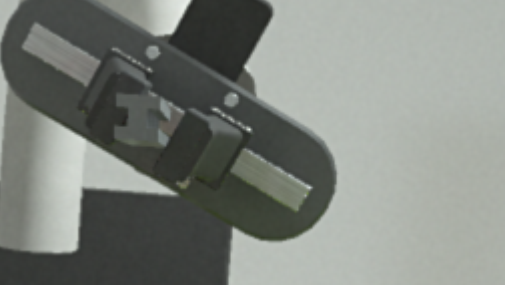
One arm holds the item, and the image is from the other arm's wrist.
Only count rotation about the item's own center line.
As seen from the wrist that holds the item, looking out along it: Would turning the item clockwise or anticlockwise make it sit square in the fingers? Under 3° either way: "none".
anticlockwise

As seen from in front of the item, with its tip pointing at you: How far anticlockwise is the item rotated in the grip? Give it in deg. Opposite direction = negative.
26

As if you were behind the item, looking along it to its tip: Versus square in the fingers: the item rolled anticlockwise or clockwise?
clockwise

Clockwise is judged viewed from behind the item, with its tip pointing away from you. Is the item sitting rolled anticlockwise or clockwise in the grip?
clockwise
